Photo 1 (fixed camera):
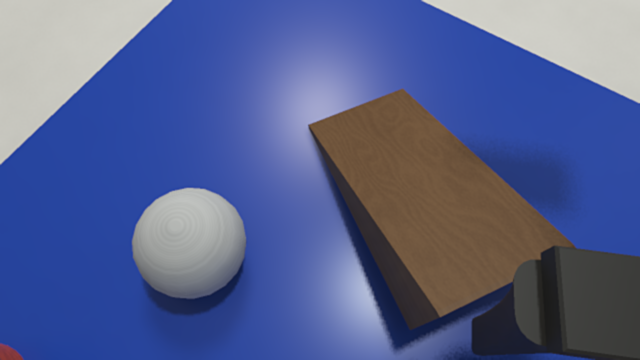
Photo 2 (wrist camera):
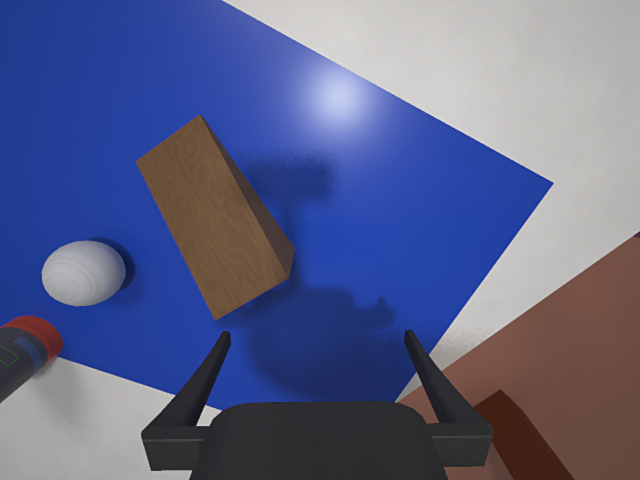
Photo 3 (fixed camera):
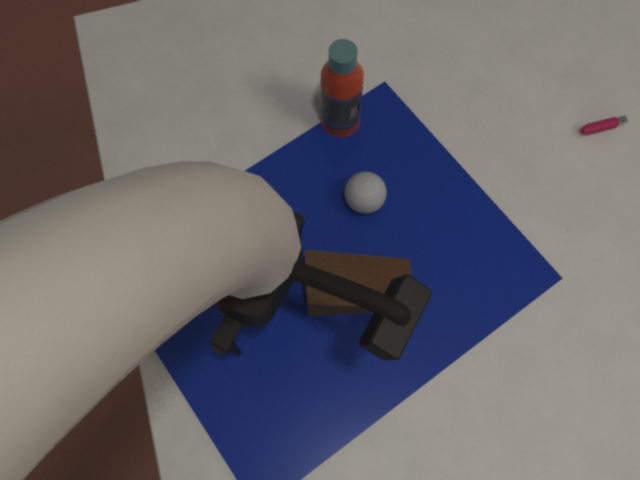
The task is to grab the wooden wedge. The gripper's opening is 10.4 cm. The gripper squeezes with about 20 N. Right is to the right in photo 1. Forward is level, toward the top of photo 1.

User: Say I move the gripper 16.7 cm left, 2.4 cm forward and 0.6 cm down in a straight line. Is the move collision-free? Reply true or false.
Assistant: true
